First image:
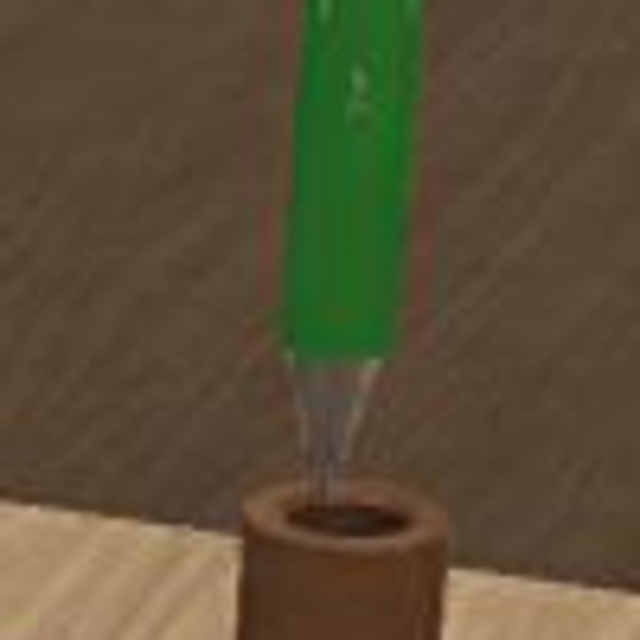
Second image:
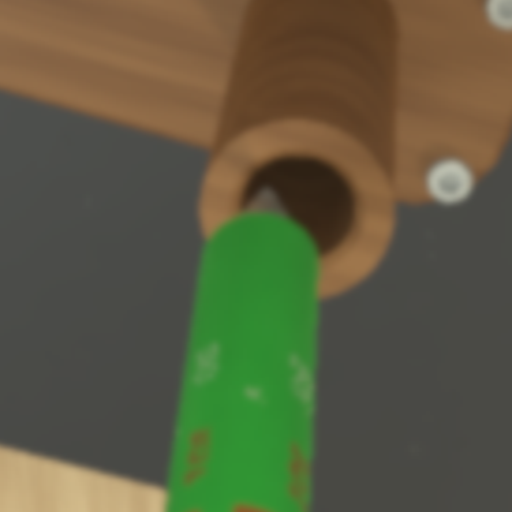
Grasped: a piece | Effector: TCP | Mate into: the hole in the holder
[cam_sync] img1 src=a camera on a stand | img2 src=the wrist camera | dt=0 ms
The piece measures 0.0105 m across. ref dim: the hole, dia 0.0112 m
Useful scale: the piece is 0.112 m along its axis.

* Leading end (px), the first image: (322, 500)
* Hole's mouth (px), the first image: (346, 513)
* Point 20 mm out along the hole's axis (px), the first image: (361, 302)
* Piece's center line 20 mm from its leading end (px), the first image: (338, 293)
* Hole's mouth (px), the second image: (297, 212)
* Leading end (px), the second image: (267, 194)
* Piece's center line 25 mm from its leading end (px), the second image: (255, 314)
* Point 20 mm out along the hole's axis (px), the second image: (285, 298)
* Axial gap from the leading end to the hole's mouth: 0 mm
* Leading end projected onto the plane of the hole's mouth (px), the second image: (267, 193)
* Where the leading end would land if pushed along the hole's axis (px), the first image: (321, 502)

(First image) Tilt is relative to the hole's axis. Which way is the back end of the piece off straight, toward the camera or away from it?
Toward the camera, by 2.7°.

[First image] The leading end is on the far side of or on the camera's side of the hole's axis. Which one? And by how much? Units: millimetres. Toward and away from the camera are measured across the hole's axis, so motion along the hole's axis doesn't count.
3 mm to the far side

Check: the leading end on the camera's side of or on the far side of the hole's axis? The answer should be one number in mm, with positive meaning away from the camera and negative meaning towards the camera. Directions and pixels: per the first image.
3

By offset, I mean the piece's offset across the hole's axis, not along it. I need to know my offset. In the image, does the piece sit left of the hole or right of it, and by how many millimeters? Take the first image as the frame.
Left of it, 2 mm

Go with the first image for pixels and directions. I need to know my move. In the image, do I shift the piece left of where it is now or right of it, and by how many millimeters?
Right of it, 2 mm

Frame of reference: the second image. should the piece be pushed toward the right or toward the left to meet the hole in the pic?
toward the right

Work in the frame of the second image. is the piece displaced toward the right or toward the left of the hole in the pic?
toward the left
